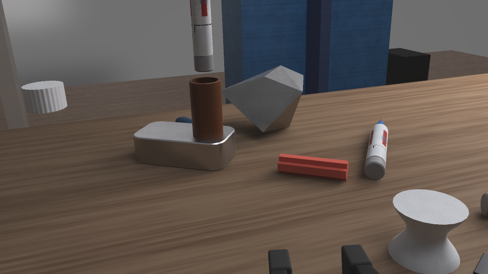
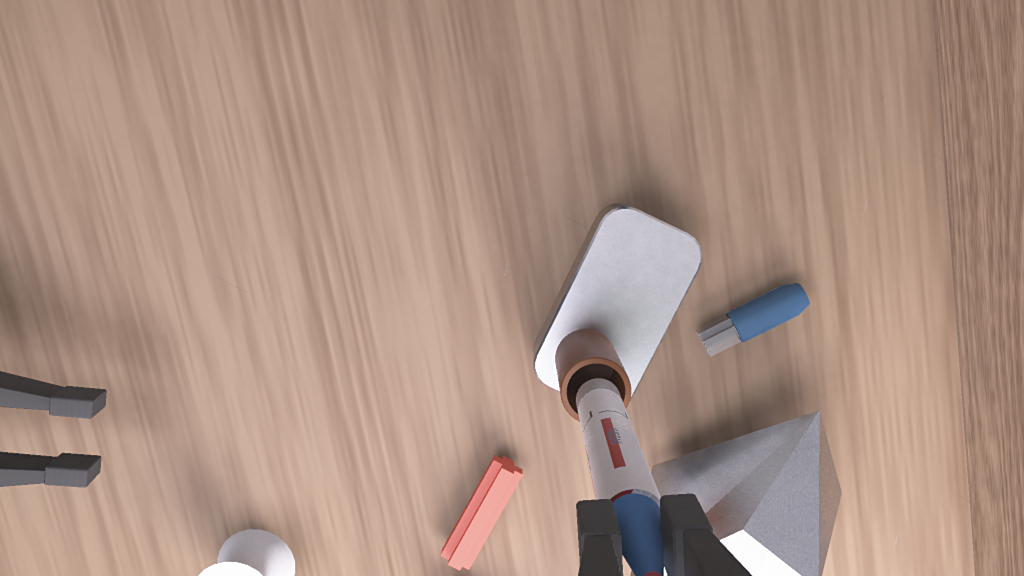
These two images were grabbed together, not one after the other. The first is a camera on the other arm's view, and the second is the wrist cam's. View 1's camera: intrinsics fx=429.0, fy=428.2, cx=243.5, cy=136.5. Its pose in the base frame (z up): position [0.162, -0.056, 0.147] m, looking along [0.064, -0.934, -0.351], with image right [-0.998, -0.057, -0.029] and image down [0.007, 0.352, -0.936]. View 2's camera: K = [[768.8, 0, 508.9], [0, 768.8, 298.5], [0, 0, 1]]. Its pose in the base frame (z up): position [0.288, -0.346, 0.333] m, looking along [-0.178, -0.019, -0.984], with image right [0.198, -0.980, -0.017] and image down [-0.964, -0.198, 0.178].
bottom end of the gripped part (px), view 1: (204, 70)
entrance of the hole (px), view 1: (204, 80)
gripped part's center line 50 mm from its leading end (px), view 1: (200, 4)
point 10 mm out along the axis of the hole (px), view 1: (204, 67)
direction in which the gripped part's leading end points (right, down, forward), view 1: [0.03, 0.93, 0.36]
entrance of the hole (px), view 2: (595, 391)
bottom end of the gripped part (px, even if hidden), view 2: (597, 398)
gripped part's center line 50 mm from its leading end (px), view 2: (614, 453)
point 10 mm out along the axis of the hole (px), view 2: (598, 400)
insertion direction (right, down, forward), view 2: [0.02, -0.18, 0.98]
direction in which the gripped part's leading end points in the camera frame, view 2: [0.02, -0.18, 0.98]
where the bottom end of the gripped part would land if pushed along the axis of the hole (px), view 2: (595, 392)
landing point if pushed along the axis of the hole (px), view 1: (204, 80)
